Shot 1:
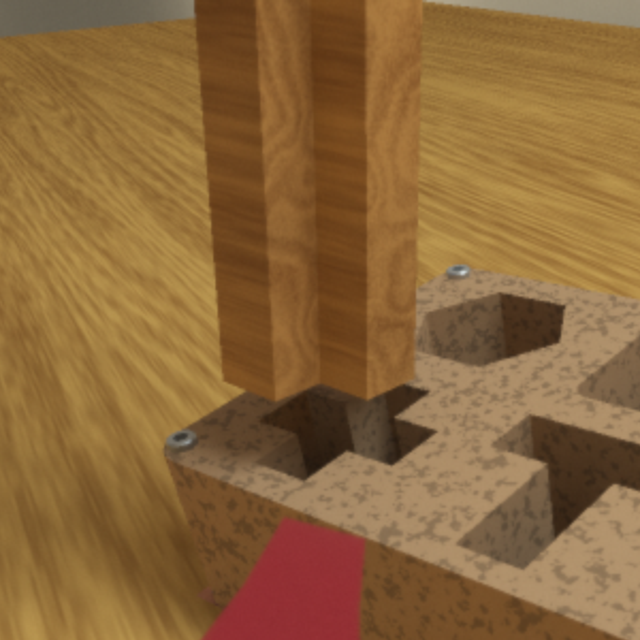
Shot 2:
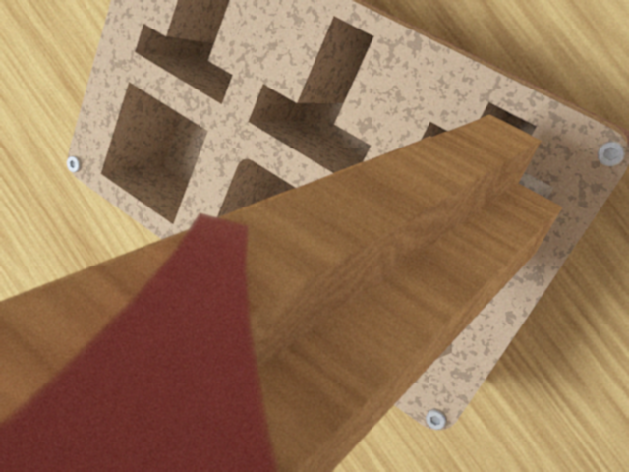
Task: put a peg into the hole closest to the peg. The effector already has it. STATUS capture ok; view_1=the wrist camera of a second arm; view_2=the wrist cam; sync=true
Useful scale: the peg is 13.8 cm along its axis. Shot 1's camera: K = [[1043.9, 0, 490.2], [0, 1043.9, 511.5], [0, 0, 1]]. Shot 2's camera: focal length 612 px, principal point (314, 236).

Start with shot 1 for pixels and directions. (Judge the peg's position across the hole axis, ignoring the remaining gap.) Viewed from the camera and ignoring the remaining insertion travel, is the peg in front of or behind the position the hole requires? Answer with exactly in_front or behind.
behind
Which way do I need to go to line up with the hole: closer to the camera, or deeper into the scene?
Closer to the camera.
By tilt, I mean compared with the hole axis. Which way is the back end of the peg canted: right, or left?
It's canted right.
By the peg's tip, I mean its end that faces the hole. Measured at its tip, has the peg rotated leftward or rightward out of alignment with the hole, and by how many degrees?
Leftward, 11°
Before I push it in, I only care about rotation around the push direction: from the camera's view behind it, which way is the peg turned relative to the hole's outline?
Counterclockwise
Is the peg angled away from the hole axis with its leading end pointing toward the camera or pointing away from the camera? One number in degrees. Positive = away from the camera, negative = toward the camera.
-3
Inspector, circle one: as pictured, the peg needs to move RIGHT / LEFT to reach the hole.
Right
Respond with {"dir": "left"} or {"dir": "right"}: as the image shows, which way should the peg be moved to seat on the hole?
{"dir": "right"}
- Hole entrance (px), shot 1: (345, 425)
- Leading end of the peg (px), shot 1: (319, 363)
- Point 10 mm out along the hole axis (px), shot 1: (336, 384)
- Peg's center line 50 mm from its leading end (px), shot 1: (312, 110)
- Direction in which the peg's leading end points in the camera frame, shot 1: [-0.06, 0.87, 0.50]
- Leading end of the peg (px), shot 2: (481, 193)
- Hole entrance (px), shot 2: (476, 176)
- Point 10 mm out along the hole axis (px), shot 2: (469, 179)
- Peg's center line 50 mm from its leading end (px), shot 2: (395, 250)
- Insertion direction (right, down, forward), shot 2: [0.44, -0.18, 0.88]
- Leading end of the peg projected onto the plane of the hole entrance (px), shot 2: (490, 187)
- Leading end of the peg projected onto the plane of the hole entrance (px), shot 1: (331, 418)
